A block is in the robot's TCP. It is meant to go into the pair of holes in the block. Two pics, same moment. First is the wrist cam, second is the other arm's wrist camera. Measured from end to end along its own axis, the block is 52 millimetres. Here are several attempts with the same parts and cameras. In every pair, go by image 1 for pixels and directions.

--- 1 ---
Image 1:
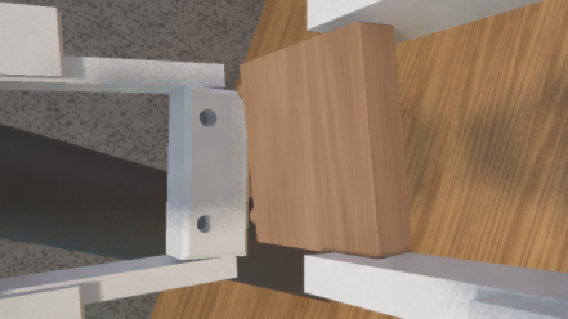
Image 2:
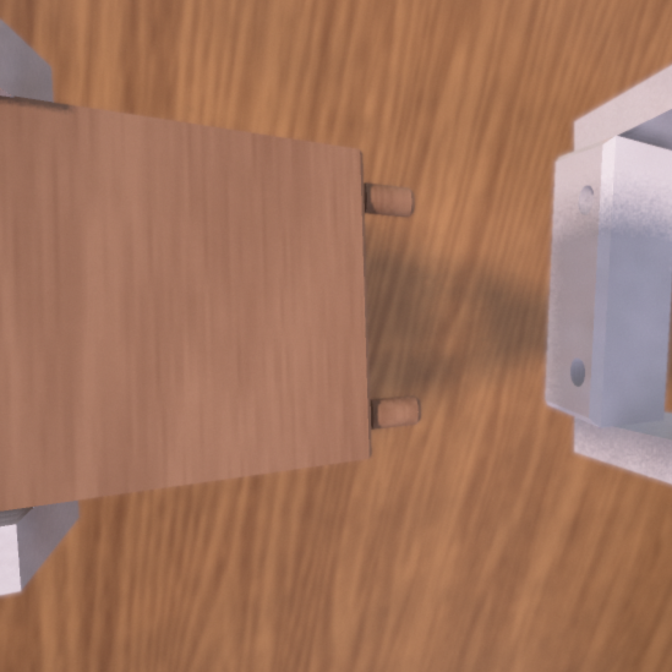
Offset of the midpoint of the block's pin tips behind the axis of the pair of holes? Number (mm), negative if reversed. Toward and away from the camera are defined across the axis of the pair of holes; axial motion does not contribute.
0.5
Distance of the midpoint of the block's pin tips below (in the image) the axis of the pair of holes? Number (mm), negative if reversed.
-4.3
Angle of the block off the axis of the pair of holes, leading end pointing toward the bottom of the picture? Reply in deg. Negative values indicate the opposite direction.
2
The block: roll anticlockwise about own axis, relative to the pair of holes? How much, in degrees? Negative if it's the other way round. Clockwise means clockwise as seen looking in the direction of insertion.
7
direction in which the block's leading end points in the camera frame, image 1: [-0.64, 0.01, 0.77]

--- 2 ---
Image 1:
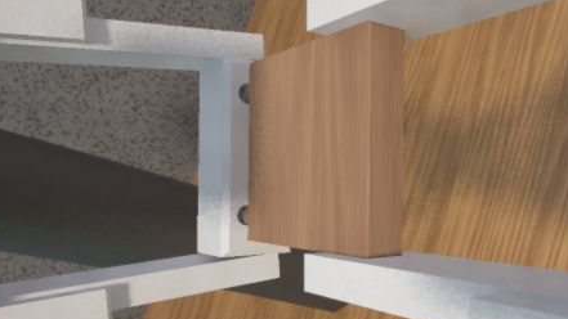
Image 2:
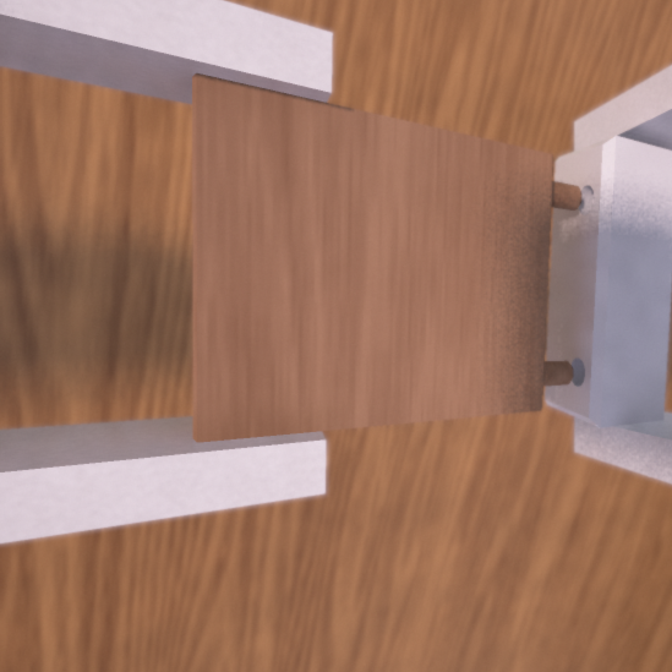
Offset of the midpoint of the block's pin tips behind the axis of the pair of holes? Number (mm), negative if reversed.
0.0
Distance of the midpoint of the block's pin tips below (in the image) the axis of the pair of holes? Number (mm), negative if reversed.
0.0
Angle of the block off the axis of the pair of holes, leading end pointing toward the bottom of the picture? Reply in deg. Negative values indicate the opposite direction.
0
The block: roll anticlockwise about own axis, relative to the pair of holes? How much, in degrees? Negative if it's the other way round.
0
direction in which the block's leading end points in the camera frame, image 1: [-0.64, 0.01, 0.77]
